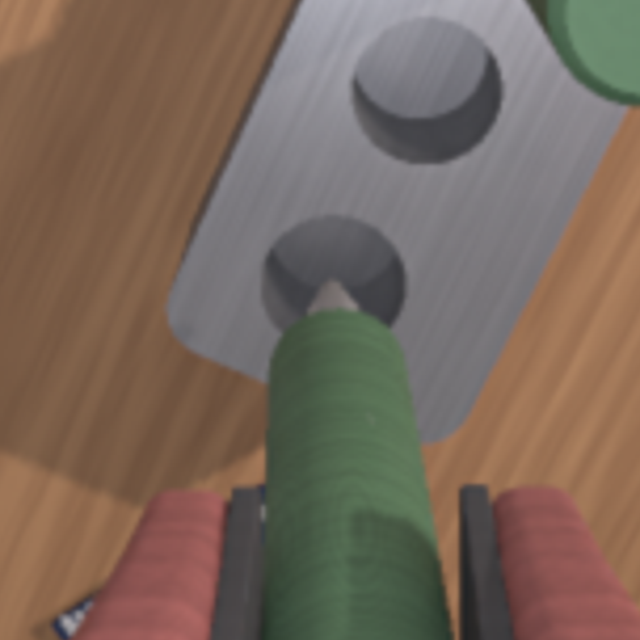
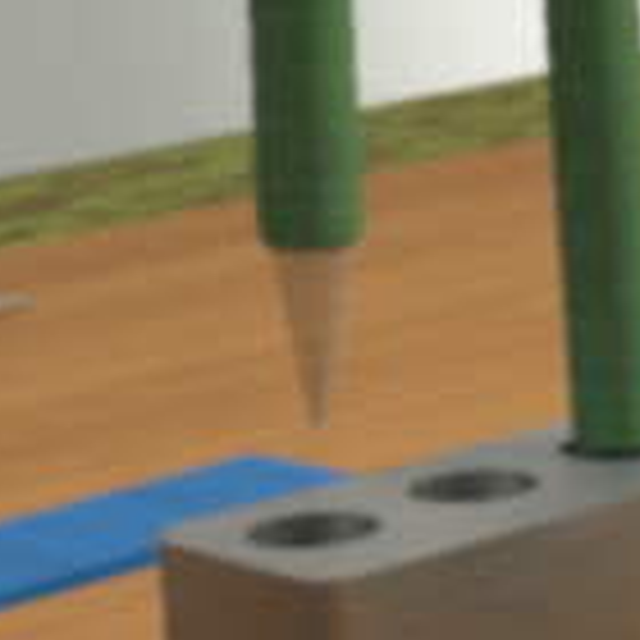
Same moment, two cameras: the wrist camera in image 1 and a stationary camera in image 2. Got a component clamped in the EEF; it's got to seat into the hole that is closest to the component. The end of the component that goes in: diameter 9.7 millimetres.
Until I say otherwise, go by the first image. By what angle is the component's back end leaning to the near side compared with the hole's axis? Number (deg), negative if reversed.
0.0
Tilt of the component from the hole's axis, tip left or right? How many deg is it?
Left, 2.0°
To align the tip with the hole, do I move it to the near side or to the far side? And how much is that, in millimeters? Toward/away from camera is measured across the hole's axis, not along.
Far side, 3.6 mm
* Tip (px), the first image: (331, 289)
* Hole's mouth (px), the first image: (333, 285)
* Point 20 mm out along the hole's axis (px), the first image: (331, 355)
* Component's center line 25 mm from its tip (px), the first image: (338, 388)
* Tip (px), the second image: (319, 422)
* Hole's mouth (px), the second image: (312, 530)
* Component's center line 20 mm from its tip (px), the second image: (311, 249)
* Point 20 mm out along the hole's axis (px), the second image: (298, 356)
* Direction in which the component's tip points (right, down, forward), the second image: [0.04, 0.99, 0.10]
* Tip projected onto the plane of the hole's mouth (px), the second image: (327, 521)
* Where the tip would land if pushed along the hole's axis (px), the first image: (332, 253)
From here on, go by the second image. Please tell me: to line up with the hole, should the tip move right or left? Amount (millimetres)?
Left, 1.8 mm
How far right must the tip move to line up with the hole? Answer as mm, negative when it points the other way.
-1.8
